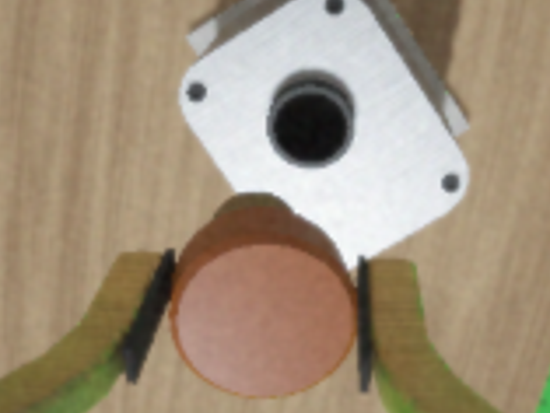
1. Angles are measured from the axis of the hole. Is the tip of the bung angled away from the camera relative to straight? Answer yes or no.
yes
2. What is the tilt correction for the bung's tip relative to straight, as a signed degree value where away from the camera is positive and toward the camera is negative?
-4.7°
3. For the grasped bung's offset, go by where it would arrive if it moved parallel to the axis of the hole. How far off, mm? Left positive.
6 mm
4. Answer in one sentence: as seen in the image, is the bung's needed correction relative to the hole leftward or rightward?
Its needed correction is rightward.
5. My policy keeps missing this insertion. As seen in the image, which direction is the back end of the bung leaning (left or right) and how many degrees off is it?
Right, 7.2 degrees
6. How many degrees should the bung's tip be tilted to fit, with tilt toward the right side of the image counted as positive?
7.2°
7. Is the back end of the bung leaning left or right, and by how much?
Right, 7.2°
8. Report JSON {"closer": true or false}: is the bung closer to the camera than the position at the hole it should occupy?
{"closer": true}
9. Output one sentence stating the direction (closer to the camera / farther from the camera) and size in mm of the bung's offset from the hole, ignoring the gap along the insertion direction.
The bung is 1 mm closer to the camera.
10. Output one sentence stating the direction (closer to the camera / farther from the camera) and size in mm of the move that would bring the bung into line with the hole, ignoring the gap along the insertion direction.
Move it 1 mm farther from the camera.
